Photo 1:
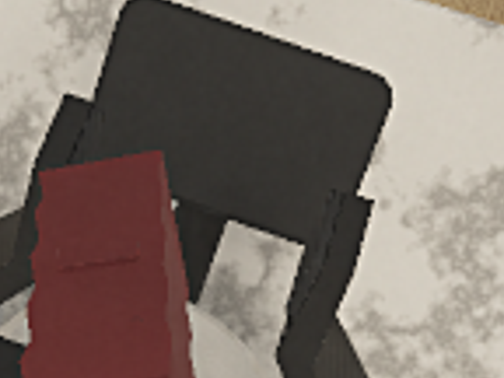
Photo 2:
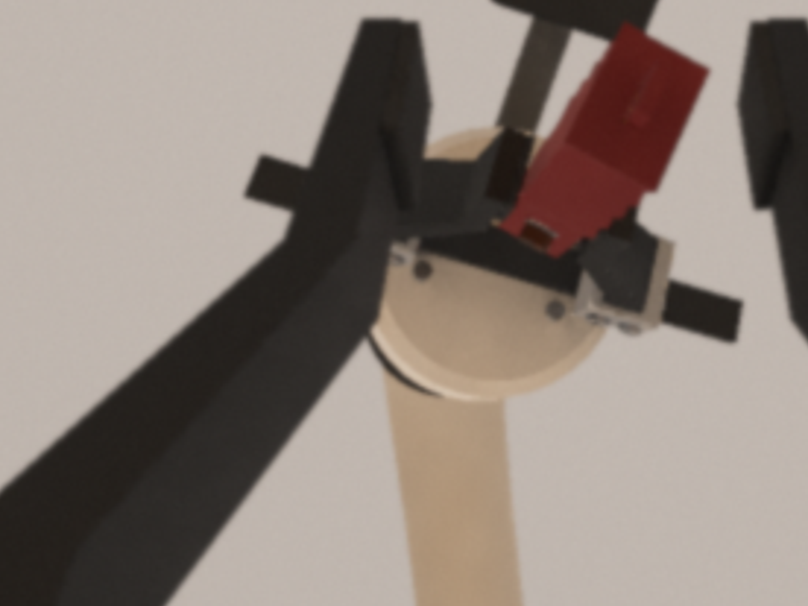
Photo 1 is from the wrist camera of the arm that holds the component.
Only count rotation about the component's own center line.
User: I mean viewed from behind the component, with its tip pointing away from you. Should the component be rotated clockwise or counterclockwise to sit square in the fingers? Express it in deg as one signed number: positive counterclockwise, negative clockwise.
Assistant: -11

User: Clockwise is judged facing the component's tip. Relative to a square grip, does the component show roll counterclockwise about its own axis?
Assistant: no

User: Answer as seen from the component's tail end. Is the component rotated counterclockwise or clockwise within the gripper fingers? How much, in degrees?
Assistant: counterclockwise, 11°

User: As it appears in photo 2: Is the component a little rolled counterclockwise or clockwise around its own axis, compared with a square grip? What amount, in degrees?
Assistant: clockwise, 11°
